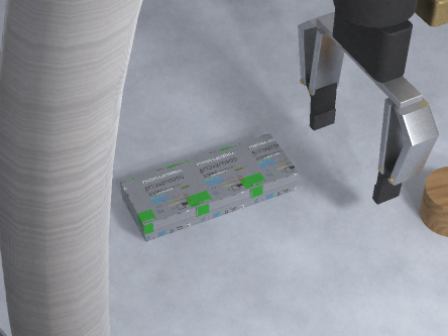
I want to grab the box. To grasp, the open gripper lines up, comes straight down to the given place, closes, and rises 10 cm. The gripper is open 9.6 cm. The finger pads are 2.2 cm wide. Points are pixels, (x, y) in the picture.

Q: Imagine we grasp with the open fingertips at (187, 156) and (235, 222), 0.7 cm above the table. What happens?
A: It's held firmly, and lifts cleanly.
